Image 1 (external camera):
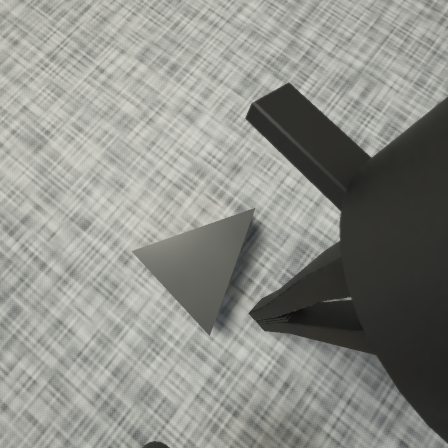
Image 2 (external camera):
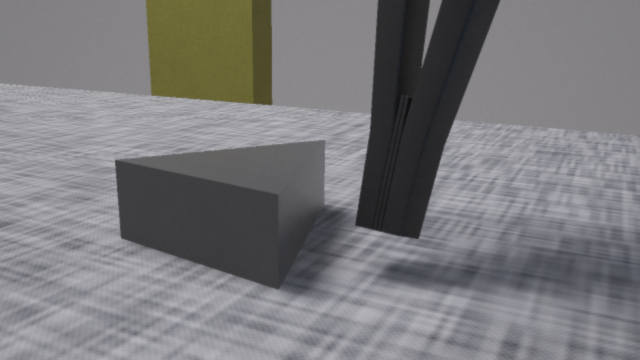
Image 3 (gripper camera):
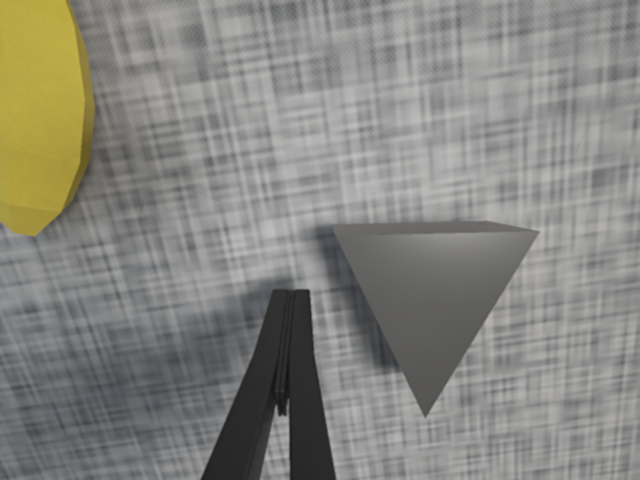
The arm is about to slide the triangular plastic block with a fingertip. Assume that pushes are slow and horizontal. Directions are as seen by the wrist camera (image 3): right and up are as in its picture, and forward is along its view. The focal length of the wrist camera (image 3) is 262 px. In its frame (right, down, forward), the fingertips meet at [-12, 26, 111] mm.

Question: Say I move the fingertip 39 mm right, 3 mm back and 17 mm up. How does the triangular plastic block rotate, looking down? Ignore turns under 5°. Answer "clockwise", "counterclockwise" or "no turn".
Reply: clockwise
